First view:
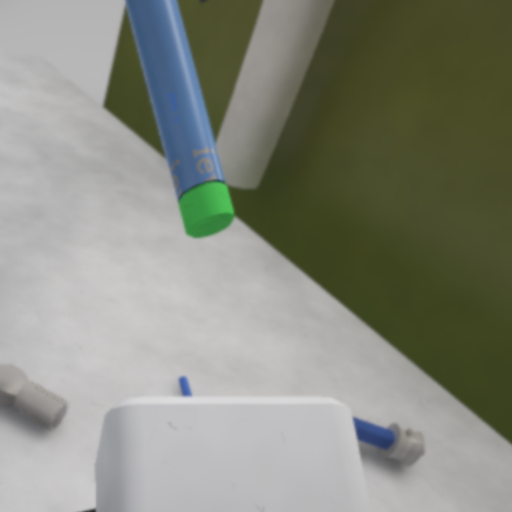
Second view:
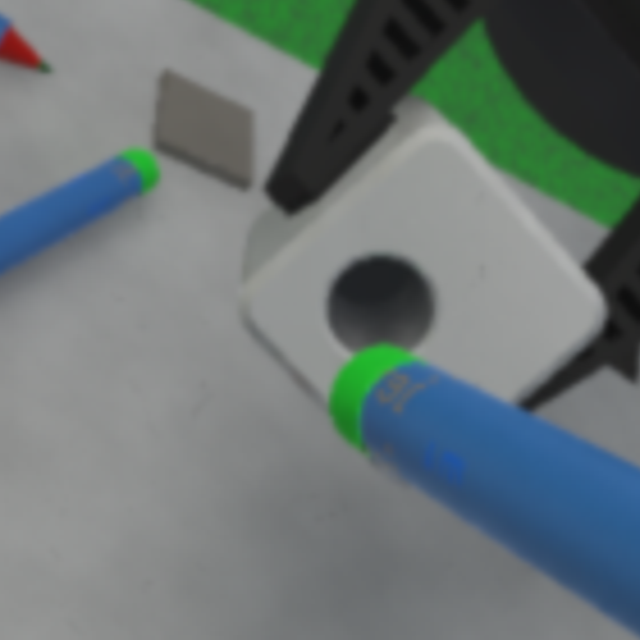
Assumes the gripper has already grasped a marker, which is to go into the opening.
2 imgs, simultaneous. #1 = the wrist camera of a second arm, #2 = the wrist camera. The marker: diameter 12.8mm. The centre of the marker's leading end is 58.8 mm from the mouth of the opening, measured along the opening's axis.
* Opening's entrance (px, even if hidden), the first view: x=219, y=440
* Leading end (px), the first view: x=210, y=228
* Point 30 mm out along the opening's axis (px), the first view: x=206, y=322
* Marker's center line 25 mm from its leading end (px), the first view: x=187, y=140
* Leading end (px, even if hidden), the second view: x=375, y=396
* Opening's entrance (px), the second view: x=380, y=310
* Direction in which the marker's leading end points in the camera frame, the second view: [-0.43, -0.17, 0.89]
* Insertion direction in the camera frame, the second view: [-0.08, -0.19, 0.98]
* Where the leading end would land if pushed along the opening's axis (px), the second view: x=356, y=297
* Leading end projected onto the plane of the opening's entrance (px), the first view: x=236, y=442
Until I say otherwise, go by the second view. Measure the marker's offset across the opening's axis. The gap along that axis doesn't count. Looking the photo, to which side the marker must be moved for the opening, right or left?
Right
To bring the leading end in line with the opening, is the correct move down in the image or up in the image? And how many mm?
2.2 mm down
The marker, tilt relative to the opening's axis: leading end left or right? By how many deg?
20.7 degrees left
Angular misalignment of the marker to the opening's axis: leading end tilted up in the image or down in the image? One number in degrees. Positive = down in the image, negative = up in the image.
0.3
